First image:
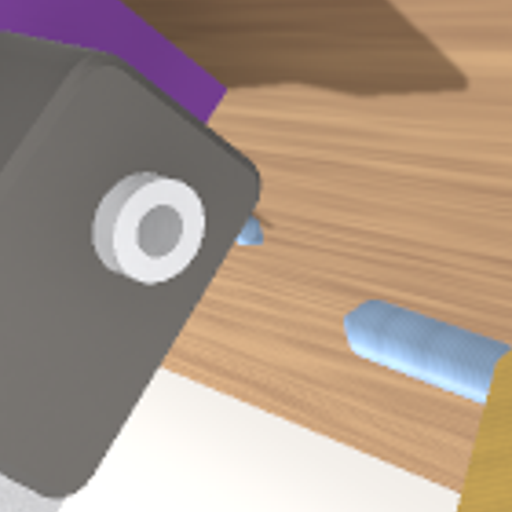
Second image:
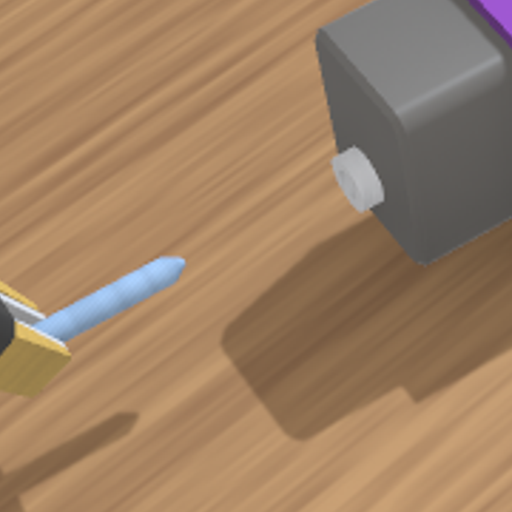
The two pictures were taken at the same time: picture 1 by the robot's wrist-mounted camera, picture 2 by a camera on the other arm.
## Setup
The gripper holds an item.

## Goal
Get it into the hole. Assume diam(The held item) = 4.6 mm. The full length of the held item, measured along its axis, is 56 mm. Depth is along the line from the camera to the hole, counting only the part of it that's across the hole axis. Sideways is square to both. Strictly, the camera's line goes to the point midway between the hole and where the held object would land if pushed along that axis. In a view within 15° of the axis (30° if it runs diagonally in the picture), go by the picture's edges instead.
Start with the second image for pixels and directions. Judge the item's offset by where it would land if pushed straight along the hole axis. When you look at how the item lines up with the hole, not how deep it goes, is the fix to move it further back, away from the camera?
Yes
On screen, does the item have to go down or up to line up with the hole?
Down
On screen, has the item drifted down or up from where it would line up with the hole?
Up
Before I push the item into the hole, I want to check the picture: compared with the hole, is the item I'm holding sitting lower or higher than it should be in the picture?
higher
